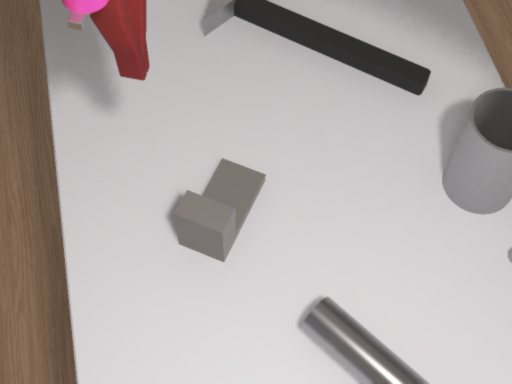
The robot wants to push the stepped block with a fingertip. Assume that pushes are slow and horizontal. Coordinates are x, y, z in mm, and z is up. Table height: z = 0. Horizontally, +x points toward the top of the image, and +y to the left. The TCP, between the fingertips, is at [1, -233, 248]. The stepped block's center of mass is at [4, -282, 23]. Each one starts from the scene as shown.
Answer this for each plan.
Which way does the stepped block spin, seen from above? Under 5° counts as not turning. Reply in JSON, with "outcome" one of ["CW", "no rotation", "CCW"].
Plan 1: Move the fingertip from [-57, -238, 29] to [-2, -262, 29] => {"outcome": "CW"}
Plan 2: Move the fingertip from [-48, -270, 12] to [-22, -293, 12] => {"outcome": "CCW"}
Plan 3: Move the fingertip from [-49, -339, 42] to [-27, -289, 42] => {"outcome": "CW"}
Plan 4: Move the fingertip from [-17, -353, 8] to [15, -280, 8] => {"outcome": "CCW"}
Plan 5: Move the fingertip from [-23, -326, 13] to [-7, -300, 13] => {"outcome": "no rotation"}
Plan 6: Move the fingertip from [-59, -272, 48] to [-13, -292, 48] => {"outcome": "CCW"}
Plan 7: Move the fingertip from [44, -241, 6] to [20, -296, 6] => {"outcome": "CW"}
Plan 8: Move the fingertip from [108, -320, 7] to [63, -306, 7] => {"outcome": "no rotation"}
